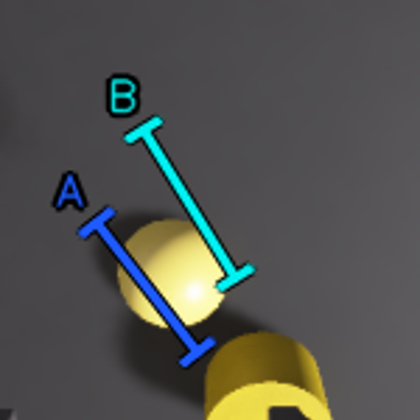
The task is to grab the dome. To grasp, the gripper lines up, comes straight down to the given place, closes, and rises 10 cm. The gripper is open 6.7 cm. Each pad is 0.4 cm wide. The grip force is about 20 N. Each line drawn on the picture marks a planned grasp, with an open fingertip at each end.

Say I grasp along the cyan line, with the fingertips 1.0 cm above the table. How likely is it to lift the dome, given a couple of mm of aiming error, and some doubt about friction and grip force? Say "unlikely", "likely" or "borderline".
unlikely
